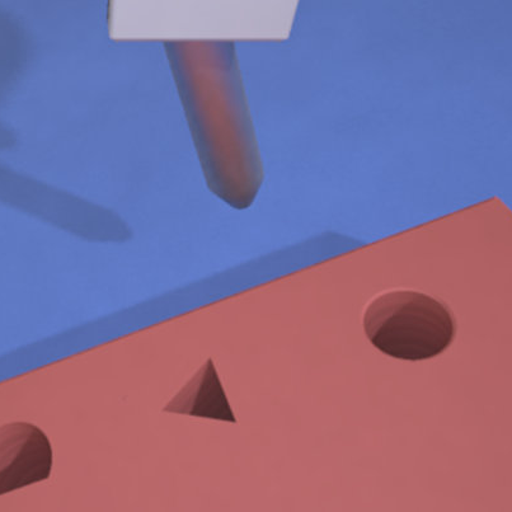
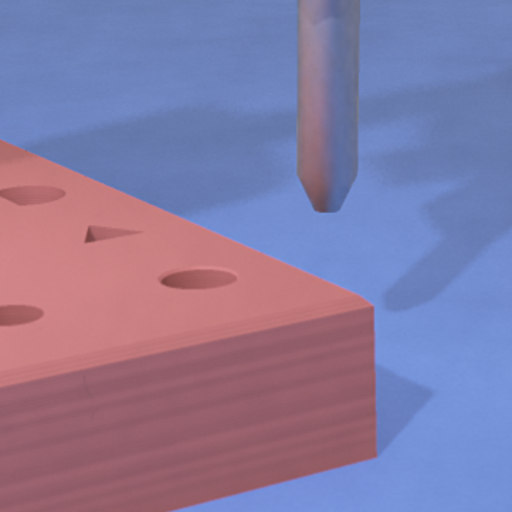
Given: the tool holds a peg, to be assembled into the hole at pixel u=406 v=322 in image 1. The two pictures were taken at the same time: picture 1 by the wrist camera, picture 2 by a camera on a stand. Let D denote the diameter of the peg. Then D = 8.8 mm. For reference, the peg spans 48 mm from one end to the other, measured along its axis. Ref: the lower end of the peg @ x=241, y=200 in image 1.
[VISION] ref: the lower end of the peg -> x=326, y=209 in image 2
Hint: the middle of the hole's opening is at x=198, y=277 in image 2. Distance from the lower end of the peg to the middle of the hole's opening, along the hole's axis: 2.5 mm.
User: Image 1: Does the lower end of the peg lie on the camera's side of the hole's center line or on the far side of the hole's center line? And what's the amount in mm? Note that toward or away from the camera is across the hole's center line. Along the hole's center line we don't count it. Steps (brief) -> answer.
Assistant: Image 1: leading end at x=241, y=200, hole at x=406, y=322
Image 2: leading end at x=326, y=209, hole at x=198, y=277
Let g be the gap along the axis, d the offset away from image 1's camera, and s the offset to the right in image 1
s ≈ -18.7 mm
In image 1 it looks 17.8 mm out along the axis: 0.54 g + 0.83 d + 0.15 s = 17.8
In image 2 it looks 8.9 mm out along the axis: 0.96 g + 0.05 d - 0.28 s = 8.9
Solving: g = 2.6 mm, d = 23.1 mm
=> far side, 23.1 mm
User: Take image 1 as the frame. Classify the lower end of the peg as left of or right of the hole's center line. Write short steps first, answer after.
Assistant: Leading end at x=241, y=200, hole at x=406, y=322
Gap along the axis ≈ 2.5 mm
Pushed straight in, it lands at x=244, y=211
Its miss has a component of 137.5 px left
Scale that way ≈ 7.34 px/mm
Offset = 137.5 / 7.34 = 18.7 mm
=> left
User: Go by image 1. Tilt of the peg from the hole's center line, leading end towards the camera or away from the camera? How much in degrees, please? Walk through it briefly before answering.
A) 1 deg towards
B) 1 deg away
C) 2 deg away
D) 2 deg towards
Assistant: Leading end at x=241, y=200
30 mm back along its center line: x=198, y=44
If it were straight, that would be at x=199, y=48
The difference has a component of 4.8 px away from the camera
At about 4.41 px/mm, that's 4.8 / 4.41 = 1.1 mm
Its top leans asin(1.1 / 30) = 2° that way, so its leading end points towards the camera
=> D
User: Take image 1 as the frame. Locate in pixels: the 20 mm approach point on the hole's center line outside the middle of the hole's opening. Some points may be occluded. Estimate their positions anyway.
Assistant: x=401, y=222
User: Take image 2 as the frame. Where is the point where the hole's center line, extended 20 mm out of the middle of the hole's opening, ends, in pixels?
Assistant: x=191, y=130
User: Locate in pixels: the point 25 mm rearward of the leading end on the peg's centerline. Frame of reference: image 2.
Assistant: x=328, y=35
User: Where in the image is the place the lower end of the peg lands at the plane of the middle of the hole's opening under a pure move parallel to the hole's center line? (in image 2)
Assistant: x=327, y=226
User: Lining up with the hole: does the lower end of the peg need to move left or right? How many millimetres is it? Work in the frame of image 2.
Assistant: left, 18.2 mm
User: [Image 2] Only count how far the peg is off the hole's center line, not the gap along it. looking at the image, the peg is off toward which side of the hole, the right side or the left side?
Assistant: the right side
